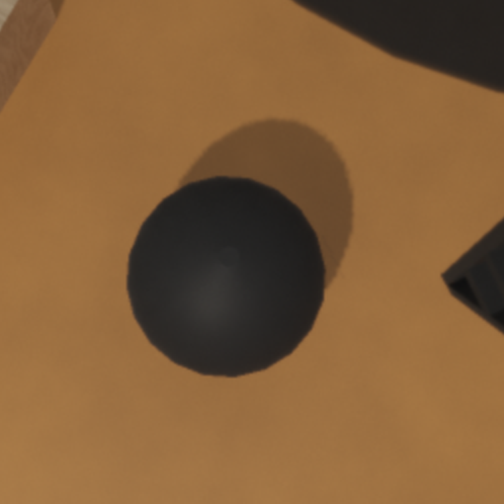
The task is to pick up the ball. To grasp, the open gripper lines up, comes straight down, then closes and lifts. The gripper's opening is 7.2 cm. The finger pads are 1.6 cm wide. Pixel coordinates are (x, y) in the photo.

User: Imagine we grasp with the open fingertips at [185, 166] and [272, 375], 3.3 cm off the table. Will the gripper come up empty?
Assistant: No.
